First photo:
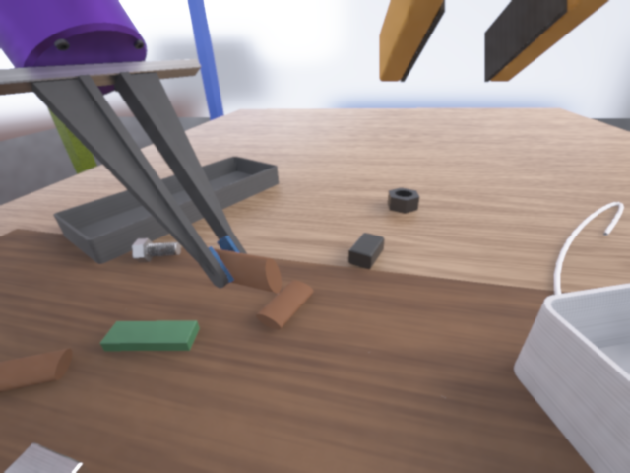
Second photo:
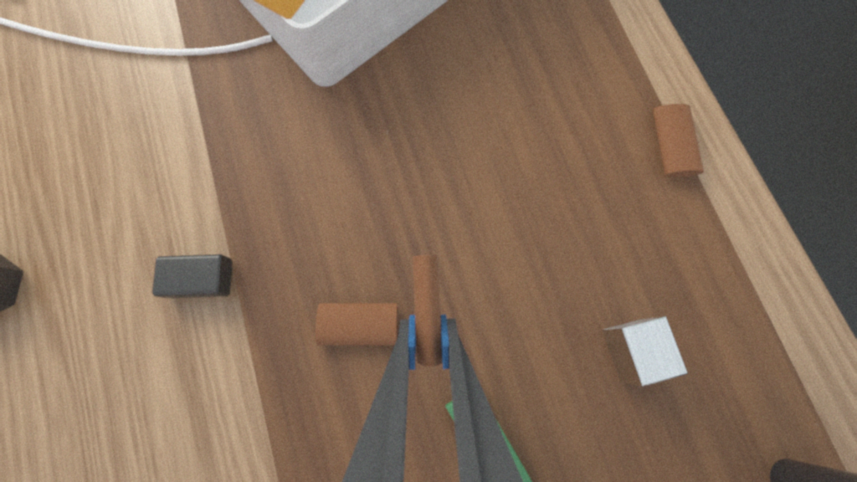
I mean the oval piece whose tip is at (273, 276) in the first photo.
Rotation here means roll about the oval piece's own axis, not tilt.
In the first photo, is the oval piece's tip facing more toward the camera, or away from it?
toward

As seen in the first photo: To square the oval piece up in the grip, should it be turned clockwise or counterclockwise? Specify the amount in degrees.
5° clockwise
